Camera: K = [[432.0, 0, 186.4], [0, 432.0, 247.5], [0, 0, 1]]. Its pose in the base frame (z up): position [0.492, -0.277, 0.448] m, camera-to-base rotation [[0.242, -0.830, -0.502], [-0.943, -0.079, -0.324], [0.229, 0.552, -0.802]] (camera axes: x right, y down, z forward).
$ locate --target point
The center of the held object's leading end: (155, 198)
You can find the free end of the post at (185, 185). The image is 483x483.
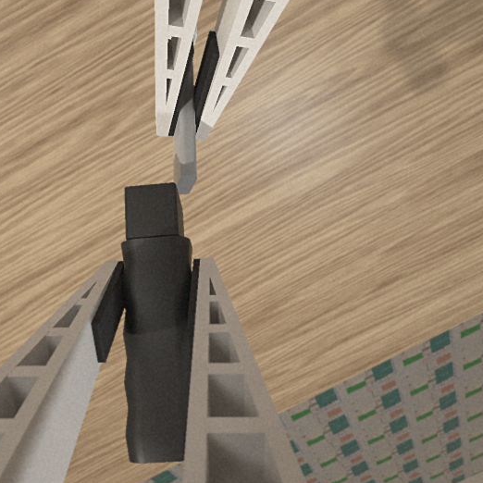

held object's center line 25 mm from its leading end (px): (159, 278)
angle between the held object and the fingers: 51°
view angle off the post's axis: 64°
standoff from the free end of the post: 6 mm
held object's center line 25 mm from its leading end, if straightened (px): (155, 277)
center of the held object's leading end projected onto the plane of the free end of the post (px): (155, 181)

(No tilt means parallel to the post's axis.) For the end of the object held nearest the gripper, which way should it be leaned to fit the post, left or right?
left

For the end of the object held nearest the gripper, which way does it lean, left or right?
right

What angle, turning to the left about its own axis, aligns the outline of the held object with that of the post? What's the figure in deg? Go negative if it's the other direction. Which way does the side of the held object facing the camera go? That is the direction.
-17

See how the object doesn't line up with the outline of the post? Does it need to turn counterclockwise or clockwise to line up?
clockwise

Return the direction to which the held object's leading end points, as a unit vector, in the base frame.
[0.66, 0.05, -0.75]

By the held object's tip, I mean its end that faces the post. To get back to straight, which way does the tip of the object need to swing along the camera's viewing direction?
Away from the camera

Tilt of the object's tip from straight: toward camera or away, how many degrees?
Toward, 3°

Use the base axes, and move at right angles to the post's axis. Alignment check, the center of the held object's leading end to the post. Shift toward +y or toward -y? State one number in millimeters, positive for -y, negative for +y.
10

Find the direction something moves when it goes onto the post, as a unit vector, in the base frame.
[0.63, 0.00, -0.77]

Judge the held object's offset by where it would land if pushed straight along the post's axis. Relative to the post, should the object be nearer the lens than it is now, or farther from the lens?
Farther

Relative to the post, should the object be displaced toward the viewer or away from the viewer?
Away from the viewer
